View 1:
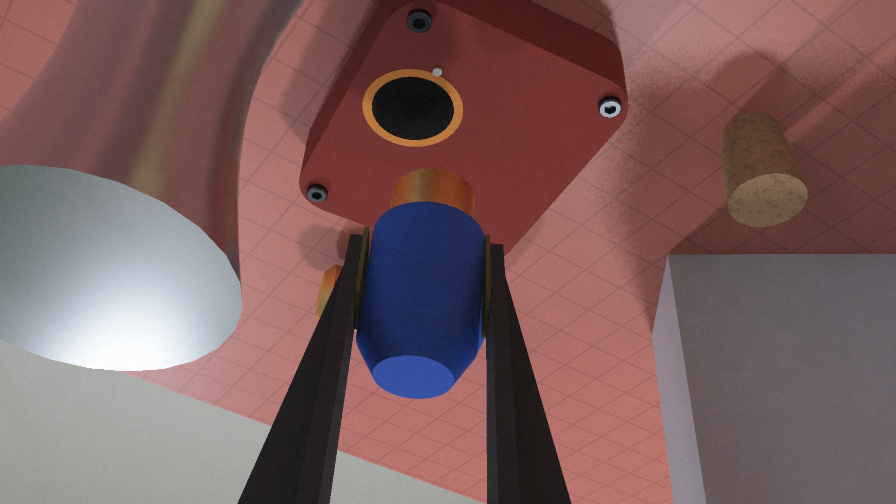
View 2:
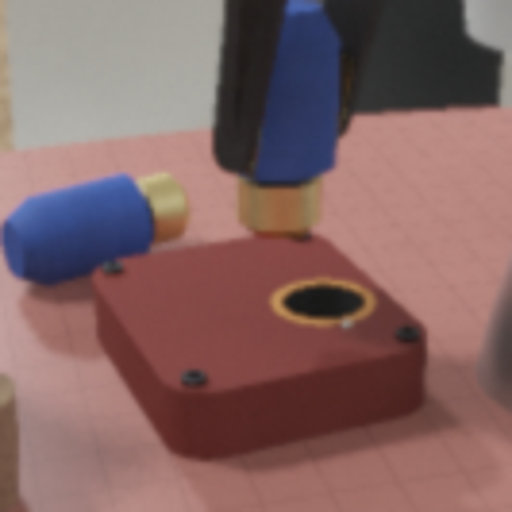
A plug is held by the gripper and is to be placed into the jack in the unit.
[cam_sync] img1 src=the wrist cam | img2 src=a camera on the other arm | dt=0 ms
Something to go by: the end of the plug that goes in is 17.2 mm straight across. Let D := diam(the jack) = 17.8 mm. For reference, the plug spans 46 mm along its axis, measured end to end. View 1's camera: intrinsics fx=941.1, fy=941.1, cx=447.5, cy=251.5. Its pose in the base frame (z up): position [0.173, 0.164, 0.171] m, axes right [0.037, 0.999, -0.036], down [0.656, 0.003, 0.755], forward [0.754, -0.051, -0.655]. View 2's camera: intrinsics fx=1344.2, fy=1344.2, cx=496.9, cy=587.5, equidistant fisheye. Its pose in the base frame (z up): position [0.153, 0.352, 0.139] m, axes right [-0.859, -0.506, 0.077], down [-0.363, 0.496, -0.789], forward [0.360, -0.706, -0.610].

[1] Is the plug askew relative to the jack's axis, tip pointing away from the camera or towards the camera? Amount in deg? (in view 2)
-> 2.9° towards
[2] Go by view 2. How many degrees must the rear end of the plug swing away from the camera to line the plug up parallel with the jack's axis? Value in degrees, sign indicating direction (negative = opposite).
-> -2.9
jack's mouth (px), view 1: (412, 109)
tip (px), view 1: (434, 188)
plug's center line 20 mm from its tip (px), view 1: (426, 262)
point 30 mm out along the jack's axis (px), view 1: (403, 210)
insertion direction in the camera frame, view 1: [0.04, -0.76, 0.65]
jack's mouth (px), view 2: (323, 301)
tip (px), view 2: (279, 229)
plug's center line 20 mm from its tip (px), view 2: (280, 135)
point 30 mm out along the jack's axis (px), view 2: (326, 167)
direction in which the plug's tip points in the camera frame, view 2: [-0.07, 0.82, 0.57]
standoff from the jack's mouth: 16.3 mm
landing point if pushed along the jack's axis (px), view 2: (279, 300)
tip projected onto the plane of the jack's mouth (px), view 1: (438, 135)
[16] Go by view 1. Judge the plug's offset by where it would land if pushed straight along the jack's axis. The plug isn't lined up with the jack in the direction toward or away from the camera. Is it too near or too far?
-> Too far
